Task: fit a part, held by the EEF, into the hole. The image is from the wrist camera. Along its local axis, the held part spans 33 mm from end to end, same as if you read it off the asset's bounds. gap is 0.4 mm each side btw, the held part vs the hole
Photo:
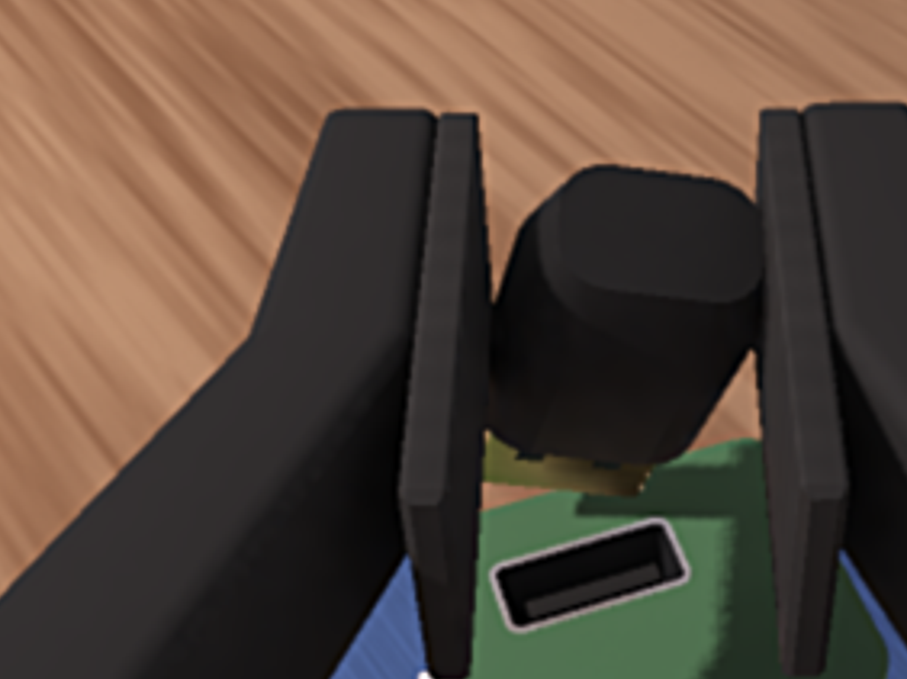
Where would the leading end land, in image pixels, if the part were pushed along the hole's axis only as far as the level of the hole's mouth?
(558, 510)
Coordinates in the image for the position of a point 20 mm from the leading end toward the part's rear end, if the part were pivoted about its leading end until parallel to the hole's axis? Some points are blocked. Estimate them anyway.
(541, 258)
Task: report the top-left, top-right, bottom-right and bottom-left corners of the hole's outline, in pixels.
(492, 570), (662, 520), (687, 577), (513, 630)
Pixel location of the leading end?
(555, 461)
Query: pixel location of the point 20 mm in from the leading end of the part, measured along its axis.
(613, 335)
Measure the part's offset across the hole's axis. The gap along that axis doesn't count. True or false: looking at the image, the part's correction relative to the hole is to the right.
True
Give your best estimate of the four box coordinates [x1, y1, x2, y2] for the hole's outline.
[492, 520, 687, 630]
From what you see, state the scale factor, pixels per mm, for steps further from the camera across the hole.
11.9
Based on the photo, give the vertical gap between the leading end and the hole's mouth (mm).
5.6
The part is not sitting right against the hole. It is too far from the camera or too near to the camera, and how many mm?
Too far from the camera, by 5.7 mm.
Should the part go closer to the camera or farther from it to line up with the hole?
Closer
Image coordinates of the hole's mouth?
(590, 574)
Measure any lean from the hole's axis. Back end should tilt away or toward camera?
away
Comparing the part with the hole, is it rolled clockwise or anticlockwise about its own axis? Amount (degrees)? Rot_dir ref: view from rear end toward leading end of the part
19 degrees clockwise
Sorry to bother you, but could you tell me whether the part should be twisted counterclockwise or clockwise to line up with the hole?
Counterclockwise
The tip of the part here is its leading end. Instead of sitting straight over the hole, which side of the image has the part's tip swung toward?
Left
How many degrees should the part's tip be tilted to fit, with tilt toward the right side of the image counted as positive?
12°
